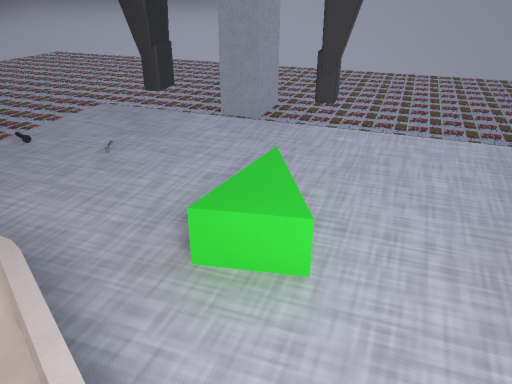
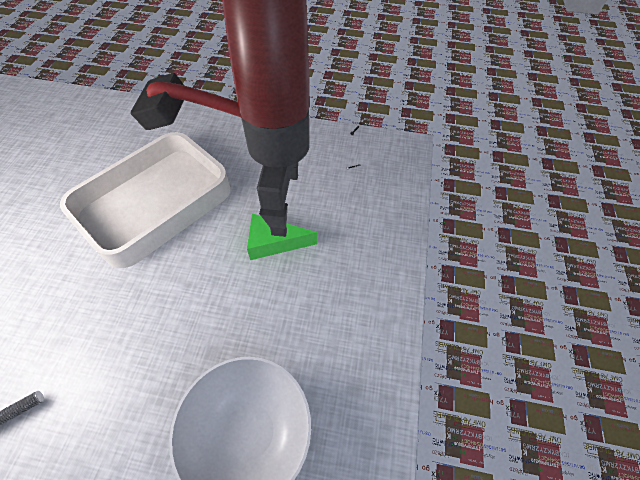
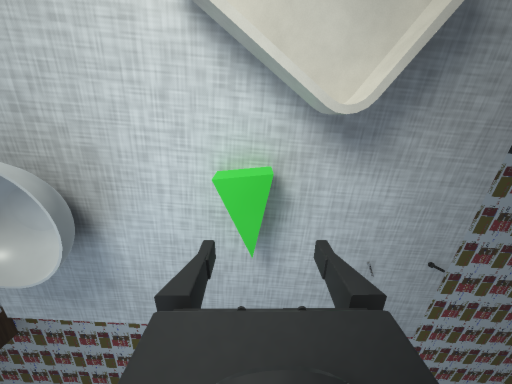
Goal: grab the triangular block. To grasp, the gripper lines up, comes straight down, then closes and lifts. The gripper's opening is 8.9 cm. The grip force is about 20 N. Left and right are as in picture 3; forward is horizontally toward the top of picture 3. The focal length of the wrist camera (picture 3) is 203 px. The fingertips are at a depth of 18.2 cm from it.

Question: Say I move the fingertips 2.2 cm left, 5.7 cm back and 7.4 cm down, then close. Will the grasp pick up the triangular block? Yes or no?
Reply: No

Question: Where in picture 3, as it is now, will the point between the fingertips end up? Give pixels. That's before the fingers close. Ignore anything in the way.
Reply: (245, 250)

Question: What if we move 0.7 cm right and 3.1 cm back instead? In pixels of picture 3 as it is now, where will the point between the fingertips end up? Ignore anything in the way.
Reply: (271, 277)

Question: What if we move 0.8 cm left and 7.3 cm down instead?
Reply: (255, 213)
